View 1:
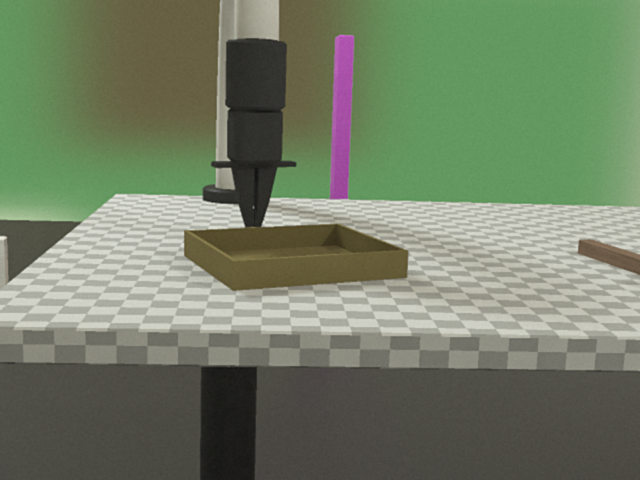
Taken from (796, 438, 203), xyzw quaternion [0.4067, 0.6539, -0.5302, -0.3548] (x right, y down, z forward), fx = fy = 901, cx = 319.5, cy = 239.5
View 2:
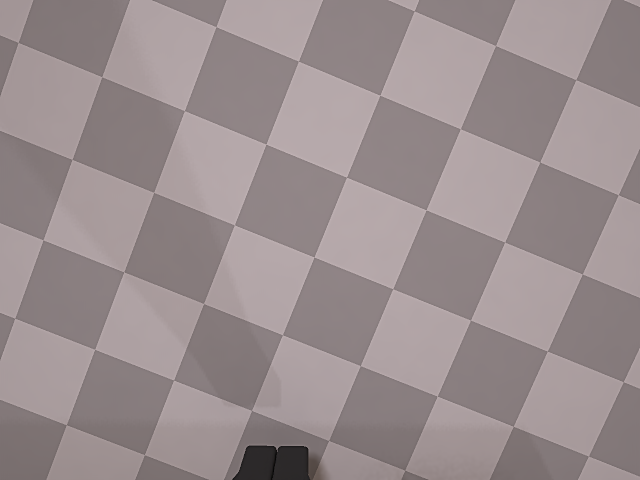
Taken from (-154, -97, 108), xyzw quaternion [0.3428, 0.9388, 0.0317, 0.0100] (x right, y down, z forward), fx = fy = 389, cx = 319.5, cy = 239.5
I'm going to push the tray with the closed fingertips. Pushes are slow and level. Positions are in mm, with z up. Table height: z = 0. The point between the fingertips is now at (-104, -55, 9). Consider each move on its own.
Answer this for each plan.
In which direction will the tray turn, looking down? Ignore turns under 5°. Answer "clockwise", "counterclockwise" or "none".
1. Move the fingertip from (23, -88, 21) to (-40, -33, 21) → clockwise
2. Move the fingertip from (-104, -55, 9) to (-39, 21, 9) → none
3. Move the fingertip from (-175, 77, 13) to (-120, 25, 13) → counterclockwise
